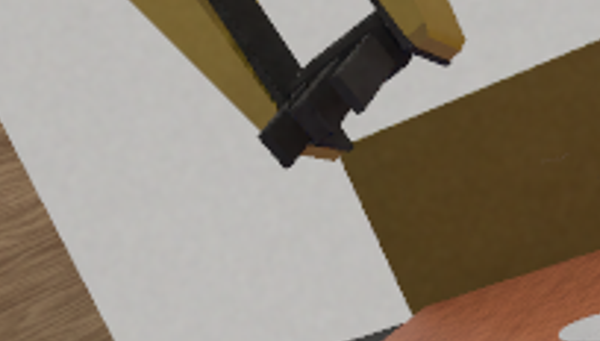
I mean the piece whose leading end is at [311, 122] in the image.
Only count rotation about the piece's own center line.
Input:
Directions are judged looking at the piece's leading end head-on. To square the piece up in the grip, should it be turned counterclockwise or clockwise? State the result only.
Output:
counterclockwise
